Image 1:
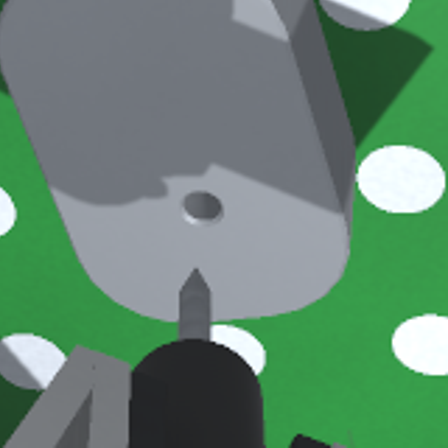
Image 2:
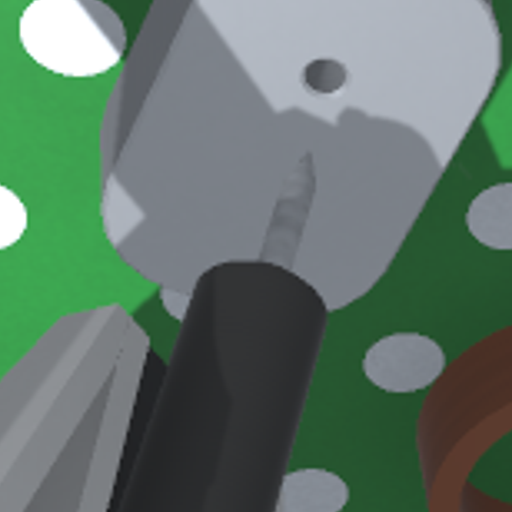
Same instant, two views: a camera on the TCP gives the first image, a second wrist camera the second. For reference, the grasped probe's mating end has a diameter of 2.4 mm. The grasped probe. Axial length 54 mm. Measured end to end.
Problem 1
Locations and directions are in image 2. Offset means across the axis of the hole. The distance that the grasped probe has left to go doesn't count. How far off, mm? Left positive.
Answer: 2 mm
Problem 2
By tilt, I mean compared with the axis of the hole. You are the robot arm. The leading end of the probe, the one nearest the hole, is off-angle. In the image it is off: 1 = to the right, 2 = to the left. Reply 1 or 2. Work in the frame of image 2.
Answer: 1
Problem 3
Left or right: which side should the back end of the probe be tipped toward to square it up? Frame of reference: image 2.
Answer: Right
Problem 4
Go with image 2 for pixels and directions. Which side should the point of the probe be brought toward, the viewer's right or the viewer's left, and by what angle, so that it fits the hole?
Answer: The viewer's left, 16°
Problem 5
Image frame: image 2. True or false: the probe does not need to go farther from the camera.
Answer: True
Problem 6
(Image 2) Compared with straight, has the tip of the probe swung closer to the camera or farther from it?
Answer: closer
